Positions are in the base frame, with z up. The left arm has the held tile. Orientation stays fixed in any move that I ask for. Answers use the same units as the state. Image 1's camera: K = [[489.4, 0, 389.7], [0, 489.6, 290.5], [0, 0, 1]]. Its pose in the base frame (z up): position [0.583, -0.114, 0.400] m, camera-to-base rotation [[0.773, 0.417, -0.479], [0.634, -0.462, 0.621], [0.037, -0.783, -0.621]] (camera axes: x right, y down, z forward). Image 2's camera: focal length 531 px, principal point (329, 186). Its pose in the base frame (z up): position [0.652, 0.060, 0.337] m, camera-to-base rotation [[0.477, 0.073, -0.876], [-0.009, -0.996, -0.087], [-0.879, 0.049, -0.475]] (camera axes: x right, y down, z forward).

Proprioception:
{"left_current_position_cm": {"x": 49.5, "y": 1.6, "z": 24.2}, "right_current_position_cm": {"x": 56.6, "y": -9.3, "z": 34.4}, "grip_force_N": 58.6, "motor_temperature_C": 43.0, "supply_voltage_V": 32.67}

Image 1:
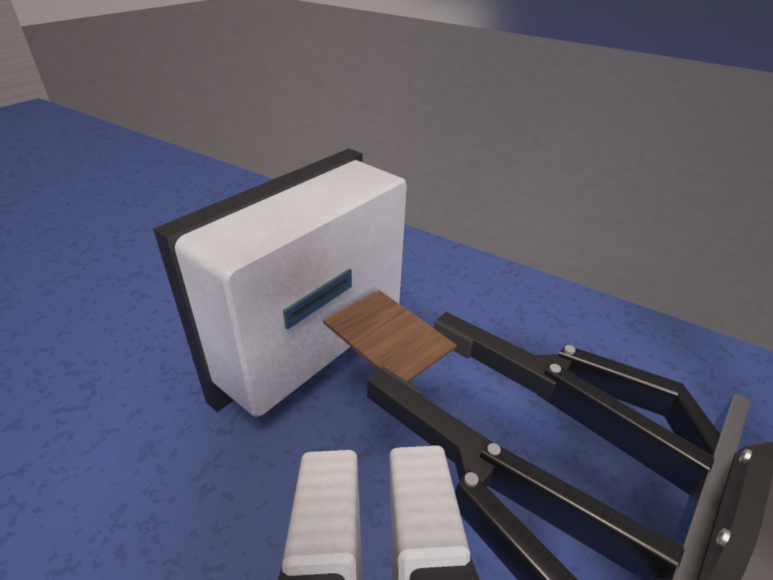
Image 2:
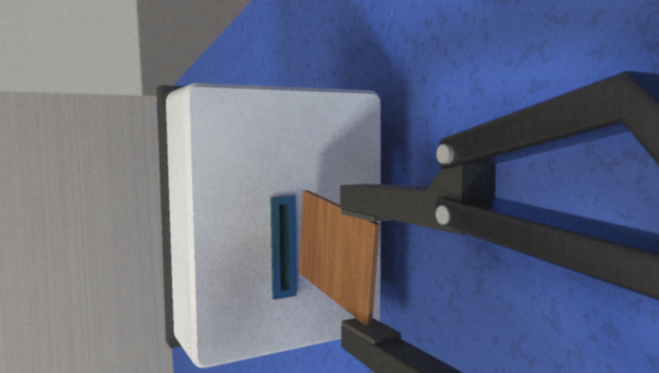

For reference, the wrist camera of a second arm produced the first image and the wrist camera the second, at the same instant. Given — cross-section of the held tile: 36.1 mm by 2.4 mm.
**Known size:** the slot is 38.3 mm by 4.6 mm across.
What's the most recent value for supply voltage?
32.67 V
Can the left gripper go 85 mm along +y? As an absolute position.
{"x": 49.5, "y": 10.1, "z": 24.2}
